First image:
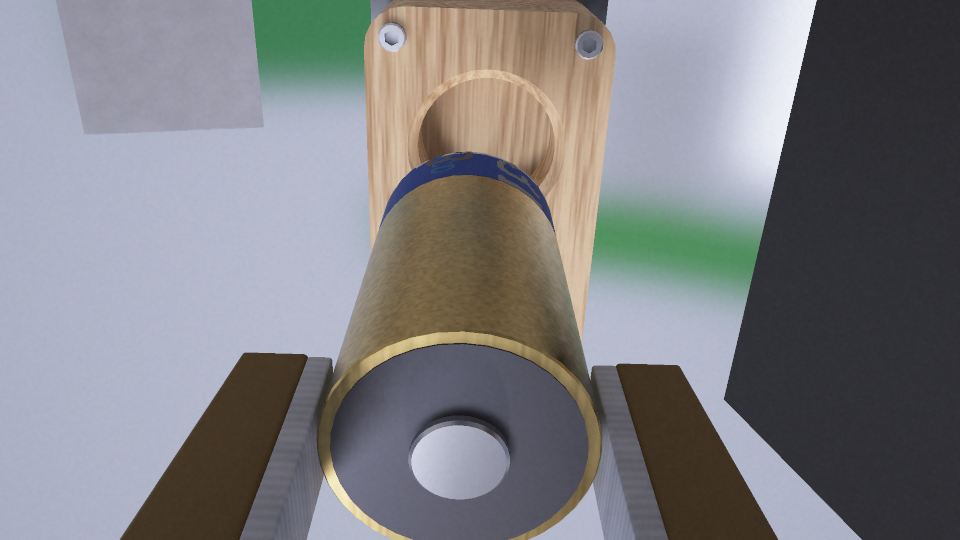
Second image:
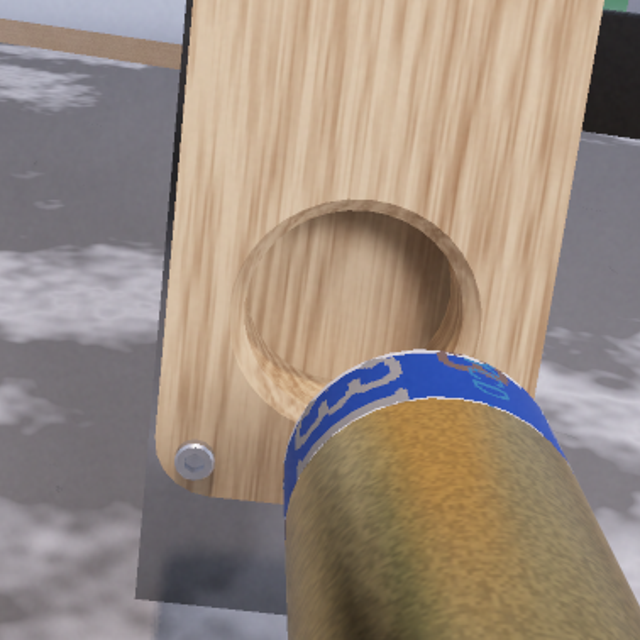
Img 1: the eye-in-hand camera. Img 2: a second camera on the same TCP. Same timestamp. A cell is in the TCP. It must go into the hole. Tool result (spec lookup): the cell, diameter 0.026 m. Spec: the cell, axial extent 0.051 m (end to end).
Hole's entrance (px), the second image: (354, 320)
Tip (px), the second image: (419, 475)
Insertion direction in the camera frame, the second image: [0.05, -0.26, 0.97]
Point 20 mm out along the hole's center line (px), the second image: (366, 386)
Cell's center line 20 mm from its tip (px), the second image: (451, 599)
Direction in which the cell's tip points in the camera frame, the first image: [0.00, -0.44, 0.90]
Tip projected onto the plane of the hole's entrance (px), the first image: (470, 152)
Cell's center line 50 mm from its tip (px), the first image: (459, 453)
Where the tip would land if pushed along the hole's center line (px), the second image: (380, 318)
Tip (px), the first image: (467, 232)
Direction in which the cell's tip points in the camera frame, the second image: [0.05, -0.26, 0.96]
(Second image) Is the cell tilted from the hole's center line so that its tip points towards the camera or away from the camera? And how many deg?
0 degrees
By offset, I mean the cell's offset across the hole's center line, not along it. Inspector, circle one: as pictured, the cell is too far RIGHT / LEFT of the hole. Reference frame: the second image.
Right
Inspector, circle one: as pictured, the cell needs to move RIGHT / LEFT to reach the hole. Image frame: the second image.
Left
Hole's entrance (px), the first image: (486, 149)
